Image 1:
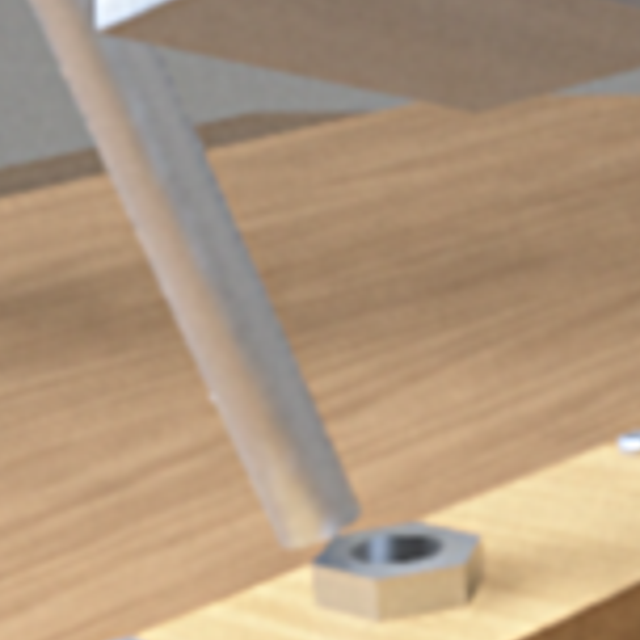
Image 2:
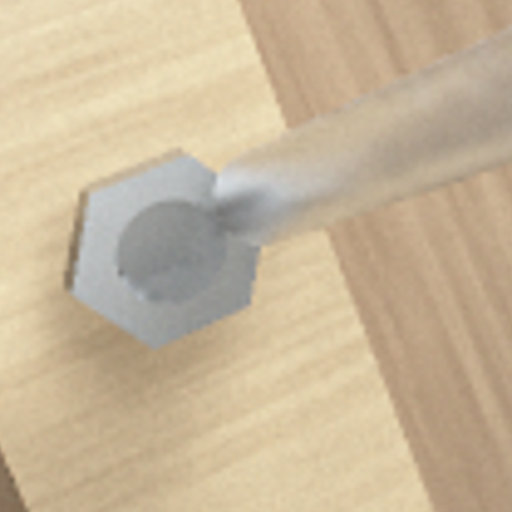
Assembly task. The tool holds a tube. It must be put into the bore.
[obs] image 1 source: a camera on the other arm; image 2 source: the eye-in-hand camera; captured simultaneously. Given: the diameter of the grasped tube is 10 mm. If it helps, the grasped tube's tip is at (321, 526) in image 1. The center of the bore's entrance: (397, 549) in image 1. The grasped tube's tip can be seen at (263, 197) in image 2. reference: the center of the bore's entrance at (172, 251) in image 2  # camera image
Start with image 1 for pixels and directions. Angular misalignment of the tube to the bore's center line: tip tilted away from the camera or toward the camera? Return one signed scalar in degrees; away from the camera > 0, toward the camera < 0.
1
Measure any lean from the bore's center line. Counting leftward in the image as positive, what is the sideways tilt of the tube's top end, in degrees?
18°
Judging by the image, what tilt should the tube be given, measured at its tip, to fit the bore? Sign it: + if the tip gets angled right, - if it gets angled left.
-18°
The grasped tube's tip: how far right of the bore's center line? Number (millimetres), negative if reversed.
-8.1
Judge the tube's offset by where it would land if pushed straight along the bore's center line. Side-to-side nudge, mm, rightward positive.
8.1 mm
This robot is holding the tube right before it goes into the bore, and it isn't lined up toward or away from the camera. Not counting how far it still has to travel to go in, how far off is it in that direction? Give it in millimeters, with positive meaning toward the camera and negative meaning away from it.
-5.7 mm
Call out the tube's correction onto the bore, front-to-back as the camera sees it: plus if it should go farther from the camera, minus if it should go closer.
-5.7 mm
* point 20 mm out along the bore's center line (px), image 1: (381, 370)
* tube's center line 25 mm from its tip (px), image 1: (229, 323)
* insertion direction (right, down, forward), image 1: [0.10, 0.92, 0.37]
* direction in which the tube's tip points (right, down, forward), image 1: [0.39, 0.84, 0.36]
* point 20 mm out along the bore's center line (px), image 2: (219, 291)
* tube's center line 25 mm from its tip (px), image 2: (360, 157)
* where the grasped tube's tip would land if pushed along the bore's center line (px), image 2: (259, 194)
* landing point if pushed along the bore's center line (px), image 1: (322, 540)
